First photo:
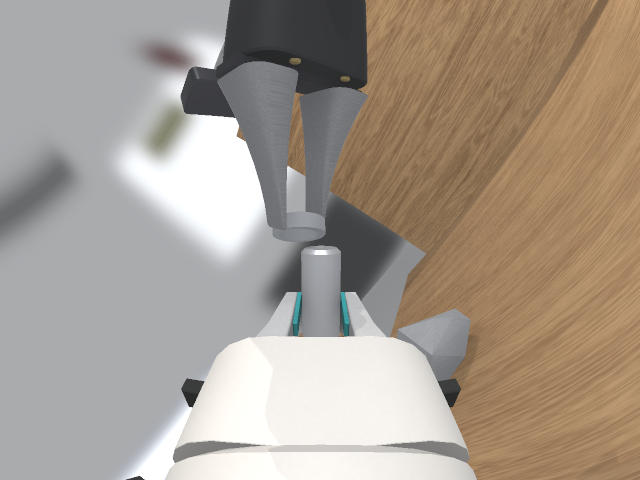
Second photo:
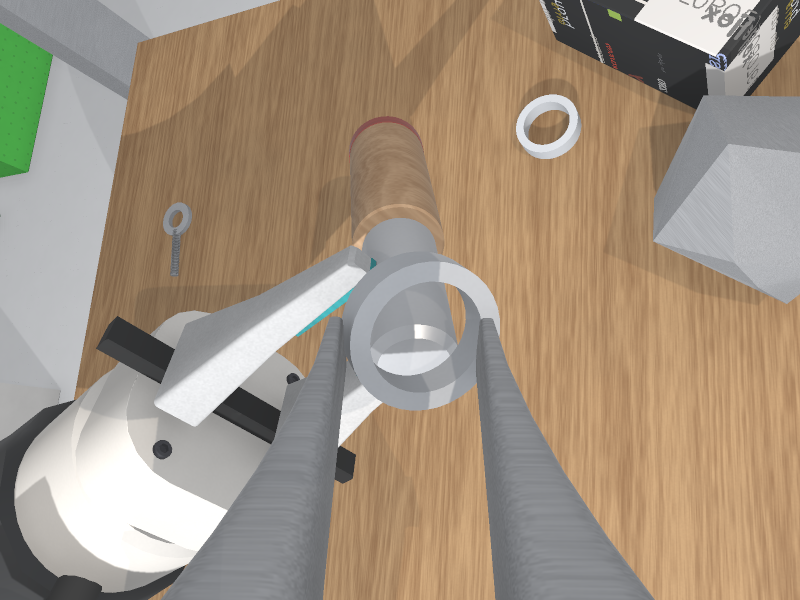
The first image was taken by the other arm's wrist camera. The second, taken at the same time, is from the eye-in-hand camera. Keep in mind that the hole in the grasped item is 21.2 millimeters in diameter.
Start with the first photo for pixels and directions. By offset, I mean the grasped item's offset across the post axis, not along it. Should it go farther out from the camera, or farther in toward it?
Farther in toward the camera, 11.2 mm.
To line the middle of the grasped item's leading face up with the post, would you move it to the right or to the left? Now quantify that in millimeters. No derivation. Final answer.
Right, 11.3 mm
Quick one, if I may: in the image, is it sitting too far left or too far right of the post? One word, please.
left
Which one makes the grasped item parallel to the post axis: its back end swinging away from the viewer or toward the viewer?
Toward
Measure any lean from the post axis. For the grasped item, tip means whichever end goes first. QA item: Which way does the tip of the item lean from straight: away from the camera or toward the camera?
The tip leans 22° toward the camera.
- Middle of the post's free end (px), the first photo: (321, 247)
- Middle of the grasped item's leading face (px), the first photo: (299, 235)
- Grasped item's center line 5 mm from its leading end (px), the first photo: (298, 226)
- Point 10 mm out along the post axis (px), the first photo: (321, 227)
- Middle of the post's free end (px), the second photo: (414, 367)
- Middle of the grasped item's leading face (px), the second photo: (413, 323)
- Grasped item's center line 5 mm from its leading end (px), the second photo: (422, 333)
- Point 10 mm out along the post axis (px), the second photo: (419, 401)
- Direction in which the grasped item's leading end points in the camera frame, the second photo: [-0.29, -0.30, 0.91]
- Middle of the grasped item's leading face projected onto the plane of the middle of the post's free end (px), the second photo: (411, 307)
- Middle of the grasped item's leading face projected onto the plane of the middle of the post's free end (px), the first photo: (299, 245)
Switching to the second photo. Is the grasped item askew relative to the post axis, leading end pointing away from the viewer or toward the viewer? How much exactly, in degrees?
Away, 16°
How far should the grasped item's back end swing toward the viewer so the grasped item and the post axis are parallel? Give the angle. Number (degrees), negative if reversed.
-16
